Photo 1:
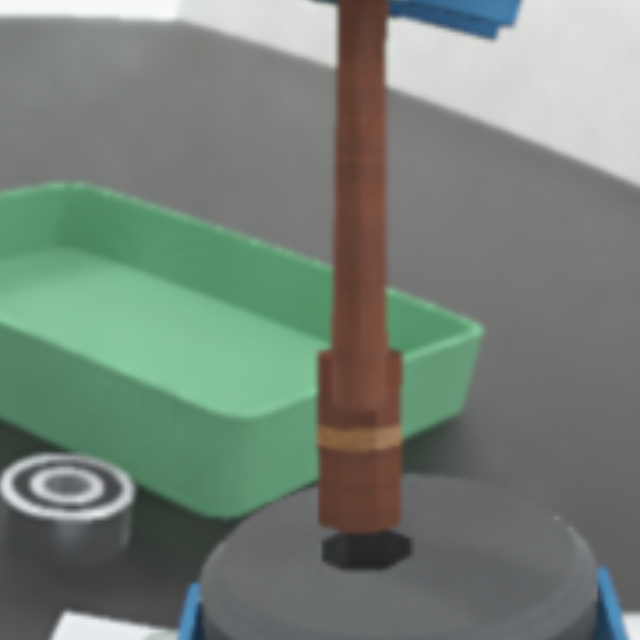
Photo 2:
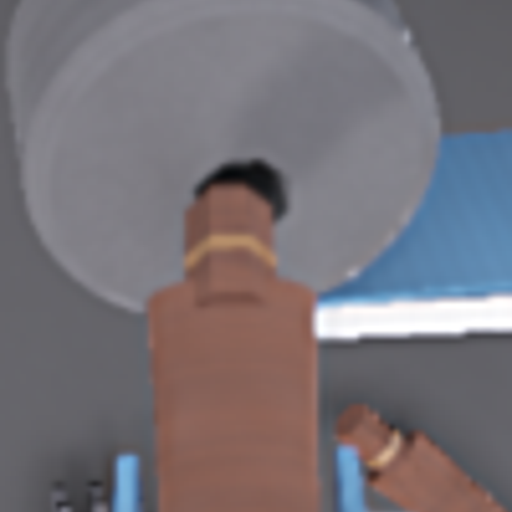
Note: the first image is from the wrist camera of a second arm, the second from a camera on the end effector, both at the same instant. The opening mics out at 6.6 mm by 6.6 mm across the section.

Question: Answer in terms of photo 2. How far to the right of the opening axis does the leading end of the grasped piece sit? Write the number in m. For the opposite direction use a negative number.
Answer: -0.0013

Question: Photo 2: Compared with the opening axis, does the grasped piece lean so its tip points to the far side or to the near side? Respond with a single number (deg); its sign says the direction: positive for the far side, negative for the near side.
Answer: 4

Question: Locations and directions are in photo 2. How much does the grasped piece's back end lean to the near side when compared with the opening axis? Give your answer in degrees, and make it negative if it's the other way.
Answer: 4

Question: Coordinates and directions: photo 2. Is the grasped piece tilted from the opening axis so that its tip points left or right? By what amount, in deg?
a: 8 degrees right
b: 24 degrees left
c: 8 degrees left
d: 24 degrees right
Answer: a

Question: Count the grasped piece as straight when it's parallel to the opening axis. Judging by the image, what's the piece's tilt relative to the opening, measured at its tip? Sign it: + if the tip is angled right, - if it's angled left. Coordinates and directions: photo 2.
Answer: 8°
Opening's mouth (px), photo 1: [365, 548]
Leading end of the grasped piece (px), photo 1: [359, 520]
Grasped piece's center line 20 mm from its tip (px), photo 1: [360, 238]
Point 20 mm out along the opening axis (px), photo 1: [352, 274]
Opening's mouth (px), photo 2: [242, 200]
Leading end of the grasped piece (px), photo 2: [228, 220]
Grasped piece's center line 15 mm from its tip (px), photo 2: [233, 357]
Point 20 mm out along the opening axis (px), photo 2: [300, 391]
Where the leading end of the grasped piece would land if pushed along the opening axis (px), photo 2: [224, 206]
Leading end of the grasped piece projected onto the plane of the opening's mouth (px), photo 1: [360, 541]

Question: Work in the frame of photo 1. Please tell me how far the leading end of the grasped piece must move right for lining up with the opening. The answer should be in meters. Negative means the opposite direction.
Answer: 0.0003

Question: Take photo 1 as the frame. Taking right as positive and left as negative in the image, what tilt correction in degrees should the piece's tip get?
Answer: 3°

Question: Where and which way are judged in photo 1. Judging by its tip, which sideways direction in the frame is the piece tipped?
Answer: Left

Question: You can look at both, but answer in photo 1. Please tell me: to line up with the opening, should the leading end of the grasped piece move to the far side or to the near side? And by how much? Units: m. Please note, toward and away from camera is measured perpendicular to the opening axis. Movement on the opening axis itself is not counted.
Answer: 0.0012 m to the near side
